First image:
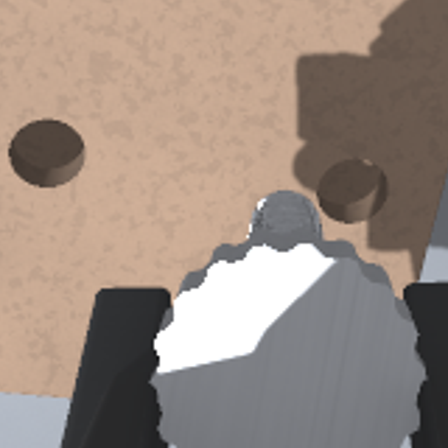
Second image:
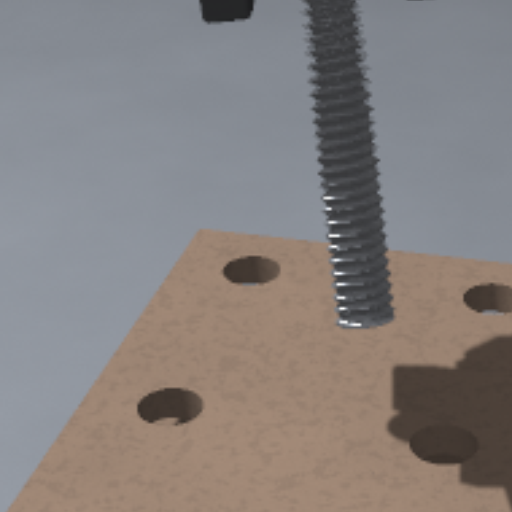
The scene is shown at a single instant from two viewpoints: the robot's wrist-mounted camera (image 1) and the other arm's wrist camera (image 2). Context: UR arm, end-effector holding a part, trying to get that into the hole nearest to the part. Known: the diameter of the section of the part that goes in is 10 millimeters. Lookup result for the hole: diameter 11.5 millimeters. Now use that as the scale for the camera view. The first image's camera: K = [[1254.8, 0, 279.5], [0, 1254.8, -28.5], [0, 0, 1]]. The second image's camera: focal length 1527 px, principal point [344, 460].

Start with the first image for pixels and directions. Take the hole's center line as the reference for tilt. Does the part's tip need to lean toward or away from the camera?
It needs to lean toward the camera.

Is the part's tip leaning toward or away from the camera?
It's leaning away from the camera.

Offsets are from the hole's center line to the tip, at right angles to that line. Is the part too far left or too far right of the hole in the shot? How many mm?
Left, 11.0 mm

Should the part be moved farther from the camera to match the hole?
Yes

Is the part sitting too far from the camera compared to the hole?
No

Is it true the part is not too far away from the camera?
Yes
